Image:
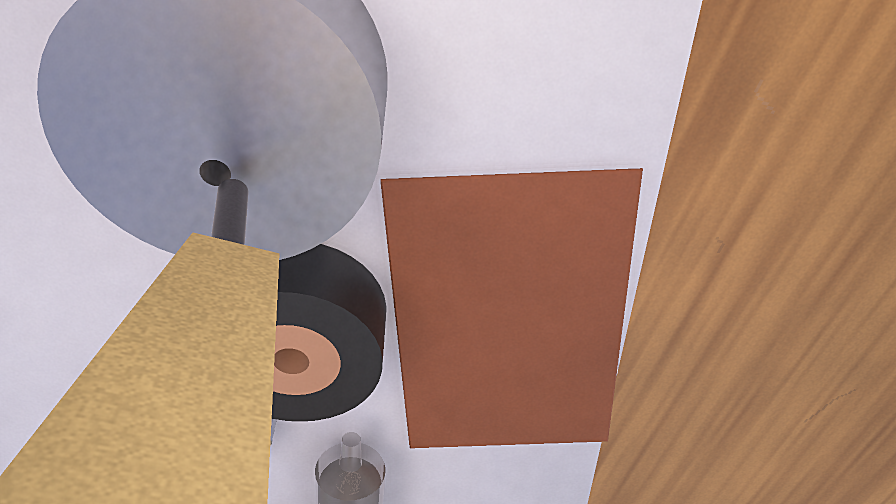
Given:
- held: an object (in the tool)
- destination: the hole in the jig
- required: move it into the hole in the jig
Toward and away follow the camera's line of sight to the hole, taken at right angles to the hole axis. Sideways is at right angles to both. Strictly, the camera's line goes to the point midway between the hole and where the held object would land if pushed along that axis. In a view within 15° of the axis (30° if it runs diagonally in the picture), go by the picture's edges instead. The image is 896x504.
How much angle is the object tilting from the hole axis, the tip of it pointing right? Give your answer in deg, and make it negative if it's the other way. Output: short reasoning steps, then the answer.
Tip at (233, 190)
10 mm back along its center line: (229, 221)
If it were straight, that would be at (220, 224)
The difference has a component of 7.4 px right
At about 6.46 px/mm, that's 7.4 / 6.46 = 1.1 mm
Its back end leans asin(1.1 / 10) = 6° that way, so its tip points left
Answer: -6

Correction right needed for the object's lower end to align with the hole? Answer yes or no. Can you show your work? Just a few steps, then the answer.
Tip at (233, 190), hole at (215, 173)
Gap along the axis ≈ 3.2 mm
Pushed straight in, it lands at (236, 180)
Its miss has a component of 22.7 px right
Scale that way ≈ 6.01 px/mm
Offset = 22.7 / 6.01 = 3.8 mm
Answer: no

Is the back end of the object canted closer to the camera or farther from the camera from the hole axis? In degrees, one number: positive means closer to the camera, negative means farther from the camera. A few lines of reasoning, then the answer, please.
Tip at (233, 190)
10 mm back along its center line: (229, 221)
If it were straight, that would be at (220, 224)
The difference has a component of 6.1 px closer to the camera
At about 4.9 px/mm, that's 6.1 / 4.9 = 1.2 mm
Its back end leans asin(1.2 / 10) = 7° that way, so its tip points farther from the camera
Answer: 7

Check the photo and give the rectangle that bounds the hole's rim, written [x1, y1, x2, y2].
[199, 159, 231, 186]

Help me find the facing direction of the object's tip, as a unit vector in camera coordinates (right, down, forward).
[-0.17, -0.55, 0.82]
